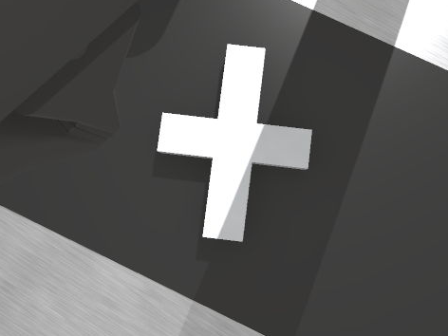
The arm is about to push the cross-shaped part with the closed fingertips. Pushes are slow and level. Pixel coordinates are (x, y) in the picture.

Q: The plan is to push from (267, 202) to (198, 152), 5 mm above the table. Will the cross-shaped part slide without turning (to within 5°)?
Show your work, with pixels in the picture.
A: In the picture, it goes mostly left.
The center of mass is at (235, 141).
The push's line passes below the center of mass.
Pushing left, below the center of mass, turns it clockwise.
Answer: No
